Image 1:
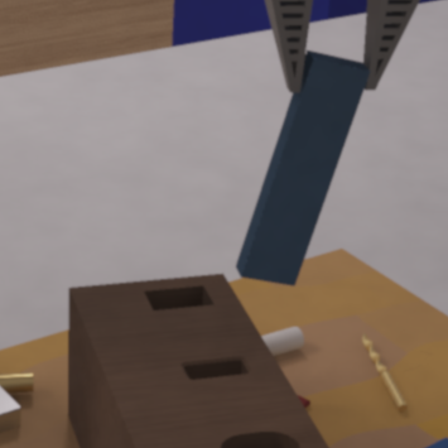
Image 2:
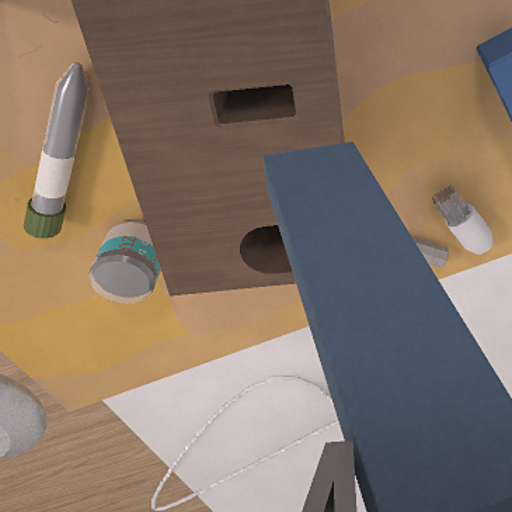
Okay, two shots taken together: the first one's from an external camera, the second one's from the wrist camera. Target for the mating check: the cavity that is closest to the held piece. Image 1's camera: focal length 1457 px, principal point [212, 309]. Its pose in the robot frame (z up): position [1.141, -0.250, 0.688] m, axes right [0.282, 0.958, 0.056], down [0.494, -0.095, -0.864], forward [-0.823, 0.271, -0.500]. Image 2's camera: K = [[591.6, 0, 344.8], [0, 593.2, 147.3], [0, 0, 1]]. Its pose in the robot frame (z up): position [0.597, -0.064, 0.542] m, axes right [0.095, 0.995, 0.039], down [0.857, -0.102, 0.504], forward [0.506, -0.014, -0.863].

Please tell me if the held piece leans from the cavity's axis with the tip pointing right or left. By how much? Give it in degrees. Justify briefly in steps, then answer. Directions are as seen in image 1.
Tip at [265, 276]
50 mm back along its center line: [304, 160]
If it were straight, that would be at [275, 158]
The difference has a component of 30.0 px right
At about 2.68 px/mm, that's 30.0 / 2.68 = 11.2 mm
Its rear end leans asin(11.2 / 50) = 13° that way, so its tip points left
So: Left, 13°

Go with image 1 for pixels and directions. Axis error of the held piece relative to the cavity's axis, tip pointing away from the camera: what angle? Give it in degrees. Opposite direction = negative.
-5

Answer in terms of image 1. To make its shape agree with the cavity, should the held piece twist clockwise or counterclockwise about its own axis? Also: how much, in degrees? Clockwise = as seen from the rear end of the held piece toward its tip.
Counterclockwise, 4°

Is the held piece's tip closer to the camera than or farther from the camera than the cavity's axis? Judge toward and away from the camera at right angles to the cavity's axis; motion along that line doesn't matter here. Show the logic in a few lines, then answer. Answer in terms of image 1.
Image 1: tip at [265, 276], cavity at [216, 367]
Image 2: tip at [310, 164], cavity at [254, 106]
Let g be the gap along the axis, d the offset away from image 1's camera, and s the offset to the right in image 1
s ≈ 16.4 mm
In image 1 it looks 36.8 mm out along the axis: 0.85 g + 0.53 d - 0.01 s = 36.8
In image 2 it looks 11.3 mm out along the axis: 0.45 g - 0.89 d - 0.01 s = 11.3
Solving: g = 39.2 mm, d = 6.9 mm
So: Farther

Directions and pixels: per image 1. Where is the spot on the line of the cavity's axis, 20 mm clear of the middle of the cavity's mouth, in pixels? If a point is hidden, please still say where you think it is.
[219, 324]

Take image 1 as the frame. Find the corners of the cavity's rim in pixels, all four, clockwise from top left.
[183, 363], [241, 357], [249, 371], [190, 378]

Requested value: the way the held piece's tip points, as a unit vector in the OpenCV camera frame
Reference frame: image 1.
[-0.28, 0.86, 0.42]

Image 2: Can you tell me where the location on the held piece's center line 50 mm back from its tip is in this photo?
[372, 303]

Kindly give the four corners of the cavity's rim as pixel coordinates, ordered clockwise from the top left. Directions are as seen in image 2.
[211, 94], [291, 85], [296, 118], [218, 126]

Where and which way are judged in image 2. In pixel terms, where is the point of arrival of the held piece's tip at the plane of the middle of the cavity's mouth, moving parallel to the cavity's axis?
[311, 96]

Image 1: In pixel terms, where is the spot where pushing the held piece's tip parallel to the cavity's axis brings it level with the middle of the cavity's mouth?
[257, 361]

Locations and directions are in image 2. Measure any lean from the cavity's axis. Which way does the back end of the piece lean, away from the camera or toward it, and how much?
Toward the camera, 3 degrees.

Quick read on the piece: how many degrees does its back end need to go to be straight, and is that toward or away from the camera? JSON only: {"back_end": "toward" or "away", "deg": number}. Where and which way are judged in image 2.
{"back_end": "away", "deg": 3}
